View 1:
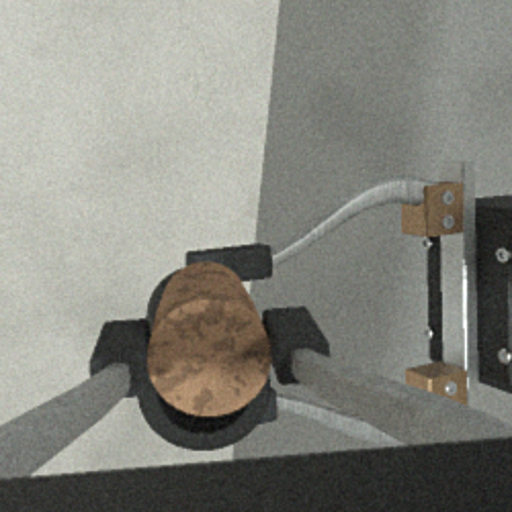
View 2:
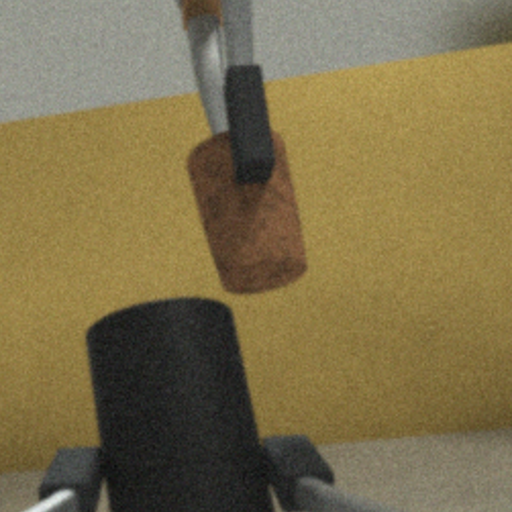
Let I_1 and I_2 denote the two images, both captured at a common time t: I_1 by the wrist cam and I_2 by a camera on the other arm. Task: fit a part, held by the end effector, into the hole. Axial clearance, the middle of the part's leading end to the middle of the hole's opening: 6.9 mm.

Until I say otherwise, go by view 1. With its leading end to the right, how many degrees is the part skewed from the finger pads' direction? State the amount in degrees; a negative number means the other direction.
1

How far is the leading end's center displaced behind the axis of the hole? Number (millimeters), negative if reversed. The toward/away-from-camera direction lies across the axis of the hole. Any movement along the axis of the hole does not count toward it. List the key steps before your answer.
View 1: leading end at (205, 302), hole at (204, 390)
View 2: leading end at (264, 277), hole at (159, 325)
Let g be the gap along the axis, d the offset away from view 1's camera, and s the offset to the right in view 1
s ≈ 2.0 mm
In view 1 it looks -20.0 mm out along the axis: 0.43 g + 0.9 d - 0.01 s = -20.0
In view 2 it looks 6.6 mm out along the axis: 0.95 g + 0.02 d + 0.32 s = 6.6
Solving: g = 6.8 mm, d = -25.5 mm
=> -25.5

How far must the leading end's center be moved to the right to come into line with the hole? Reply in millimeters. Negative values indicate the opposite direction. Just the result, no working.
-2.0
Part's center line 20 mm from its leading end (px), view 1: (207, 334)
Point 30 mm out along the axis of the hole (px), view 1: (208, 453)
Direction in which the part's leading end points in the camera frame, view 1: [-0.03, -0.18, 0.98]
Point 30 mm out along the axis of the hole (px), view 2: (138, 207)
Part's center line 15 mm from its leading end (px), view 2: (250, 219)
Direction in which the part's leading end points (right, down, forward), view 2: [0.17, 0.92, -0.36]
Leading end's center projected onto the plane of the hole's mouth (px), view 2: (271, 305)
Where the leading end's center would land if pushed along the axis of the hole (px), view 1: (204, 292)
